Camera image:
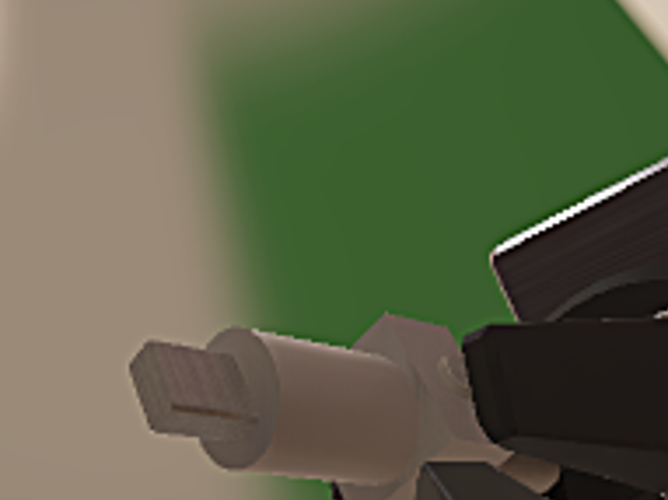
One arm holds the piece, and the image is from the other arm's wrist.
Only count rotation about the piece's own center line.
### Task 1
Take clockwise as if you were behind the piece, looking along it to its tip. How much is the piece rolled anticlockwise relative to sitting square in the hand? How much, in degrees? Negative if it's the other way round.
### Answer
-19
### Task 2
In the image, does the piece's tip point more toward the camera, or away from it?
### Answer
toward
